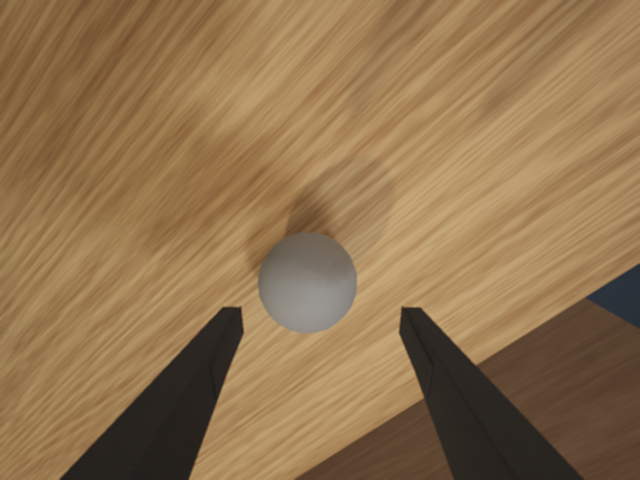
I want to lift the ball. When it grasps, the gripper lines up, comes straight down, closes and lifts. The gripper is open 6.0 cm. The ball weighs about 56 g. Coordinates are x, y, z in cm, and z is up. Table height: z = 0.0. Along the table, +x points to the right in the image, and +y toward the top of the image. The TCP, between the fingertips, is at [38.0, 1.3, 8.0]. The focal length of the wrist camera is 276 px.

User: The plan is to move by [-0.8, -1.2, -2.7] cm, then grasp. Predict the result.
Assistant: It slips out of the fingers as they lift.

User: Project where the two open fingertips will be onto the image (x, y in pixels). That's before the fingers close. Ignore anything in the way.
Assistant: [243, 307] and [366, 307]

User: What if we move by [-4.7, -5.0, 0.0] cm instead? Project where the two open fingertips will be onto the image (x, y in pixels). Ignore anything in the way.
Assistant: [147, 415] and [283, 415]
